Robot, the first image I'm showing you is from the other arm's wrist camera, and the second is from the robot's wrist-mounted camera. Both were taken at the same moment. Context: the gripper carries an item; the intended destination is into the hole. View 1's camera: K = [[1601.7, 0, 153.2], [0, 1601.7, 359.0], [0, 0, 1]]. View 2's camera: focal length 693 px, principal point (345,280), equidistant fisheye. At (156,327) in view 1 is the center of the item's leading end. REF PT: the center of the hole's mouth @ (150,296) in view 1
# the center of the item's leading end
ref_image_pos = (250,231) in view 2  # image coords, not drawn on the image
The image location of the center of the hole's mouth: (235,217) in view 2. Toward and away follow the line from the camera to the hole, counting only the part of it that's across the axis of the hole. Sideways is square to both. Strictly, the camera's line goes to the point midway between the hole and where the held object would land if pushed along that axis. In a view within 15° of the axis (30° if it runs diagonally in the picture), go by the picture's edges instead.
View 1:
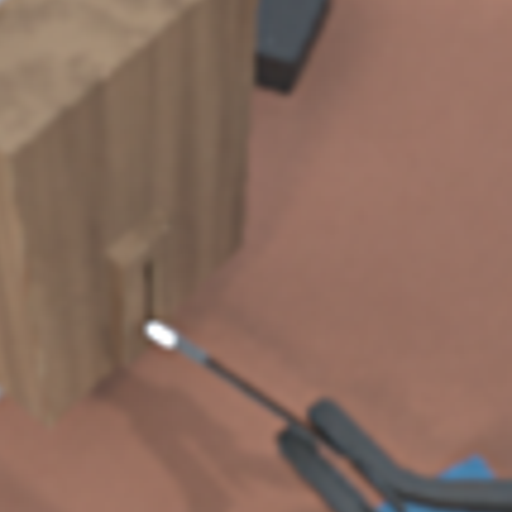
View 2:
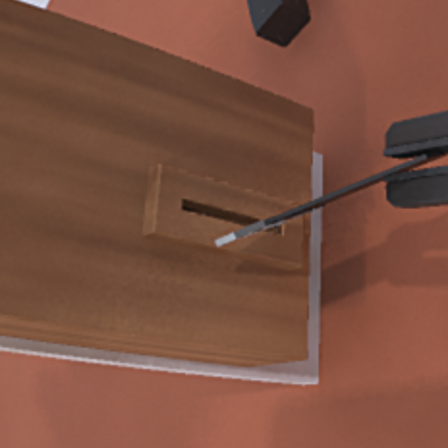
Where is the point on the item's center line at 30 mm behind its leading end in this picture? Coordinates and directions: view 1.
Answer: (302,426)

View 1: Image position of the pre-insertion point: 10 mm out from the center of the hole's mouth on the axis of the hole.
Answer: (193,329)

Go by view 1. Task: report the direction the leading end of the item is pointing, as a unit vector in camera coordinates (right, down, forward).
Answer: [-0.82, -0.56, 0.06]

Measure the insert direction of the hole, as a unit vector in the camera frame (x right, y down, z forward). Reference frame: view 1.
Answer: [-0.74, -0.57, 0.36]

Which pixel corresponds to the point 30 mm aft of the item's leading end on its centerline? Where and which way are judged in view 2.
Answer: (402,168)

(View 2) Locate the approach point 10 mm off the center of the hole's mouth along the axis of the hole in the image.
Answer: (268,203)

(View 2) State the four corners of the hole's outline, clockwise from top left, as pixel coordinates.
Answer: (183,198), (283,224), (282,234), (182,209)

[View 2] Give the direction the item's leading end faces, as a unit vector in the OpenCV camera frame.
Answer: [-0.83, 0.28, 0.48]

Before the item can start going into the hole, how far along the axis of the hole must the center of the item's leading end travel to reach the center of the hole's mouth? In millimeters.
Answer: 5 mm

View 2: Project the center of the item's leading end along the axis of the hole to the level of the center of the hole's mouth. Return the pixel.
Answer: (235,237)

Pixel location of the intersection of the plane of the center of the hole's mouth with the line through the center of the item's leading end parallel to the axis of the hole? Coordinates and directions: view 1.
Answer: (135,311)

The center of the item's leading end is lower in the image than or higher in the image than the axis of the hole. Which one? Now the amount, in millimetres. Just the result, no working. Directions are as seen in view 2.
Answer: Lower, 3 mm

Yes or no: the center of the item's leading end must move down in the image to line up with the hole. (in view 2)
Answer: No

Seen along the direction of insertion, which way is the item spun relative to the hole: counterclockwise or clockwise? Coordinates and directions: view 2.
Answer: It's spun counterclockwise.

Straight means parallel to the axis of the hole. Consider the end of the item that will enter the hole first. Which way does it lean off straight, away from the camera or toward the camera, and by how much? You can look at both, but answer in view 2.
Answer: Toward the camera, 18°

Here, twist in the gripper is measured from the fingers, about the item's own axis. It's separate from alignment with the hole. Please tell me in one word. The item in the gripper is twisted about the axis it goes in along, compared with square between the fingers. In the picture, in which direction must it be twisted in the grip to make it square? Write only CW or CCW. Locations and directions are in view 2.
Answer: CW

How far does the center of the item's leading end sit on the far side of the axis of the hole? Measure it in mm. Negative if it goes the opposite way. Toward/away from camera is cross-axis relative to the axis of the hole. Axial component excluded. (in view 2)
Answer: -2
